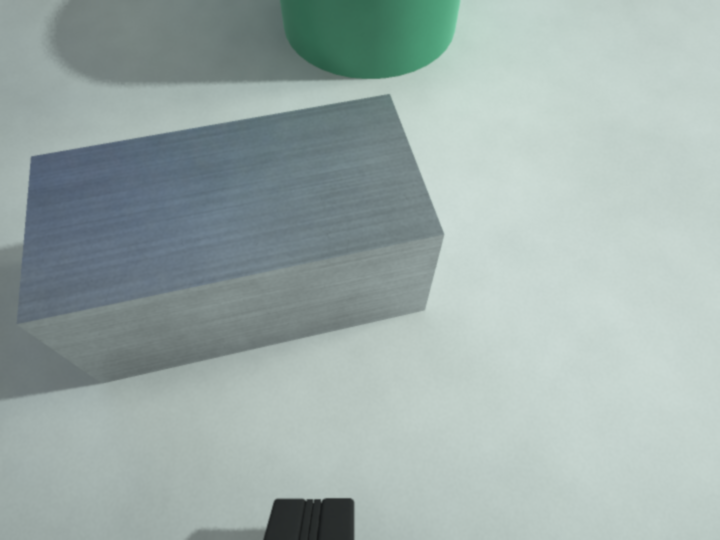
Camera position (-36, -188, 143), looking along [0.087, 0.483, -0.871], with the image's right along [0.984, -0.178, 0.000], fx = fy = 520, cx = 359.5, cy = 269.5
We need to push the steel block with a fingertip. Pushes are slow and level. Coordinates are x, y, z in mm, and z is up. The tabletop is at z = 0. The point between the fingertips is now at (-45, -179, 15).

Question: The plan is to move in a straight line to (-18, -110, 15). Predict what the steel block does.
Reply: It slides, and turns counterclockwise by about 25° (seen from above).
